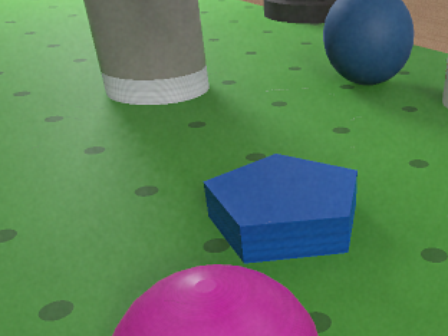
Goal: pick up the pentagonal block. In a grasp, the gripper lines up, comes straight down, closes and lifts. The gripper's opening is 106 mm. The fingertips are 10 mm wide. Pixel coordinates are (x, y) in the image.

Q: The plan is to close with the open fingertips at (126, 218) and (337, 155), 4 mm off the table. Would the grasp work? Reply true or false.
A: false
